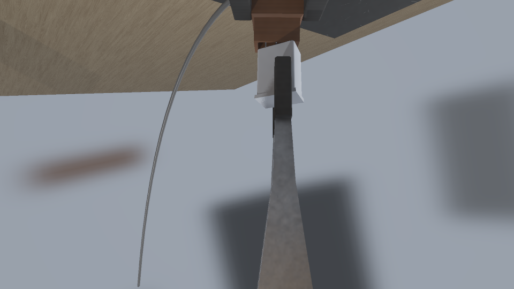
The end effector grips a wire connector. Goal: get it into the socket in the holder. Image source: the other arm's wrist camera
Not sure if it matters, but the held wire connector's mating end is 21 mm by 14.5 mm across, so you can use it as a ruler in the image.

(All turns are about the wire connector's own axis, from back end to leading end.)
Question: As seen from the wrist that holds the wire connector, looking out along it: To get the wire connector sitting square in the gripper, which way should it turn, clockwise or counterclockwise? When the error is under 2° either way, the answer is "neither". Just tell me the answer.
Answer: clockwise
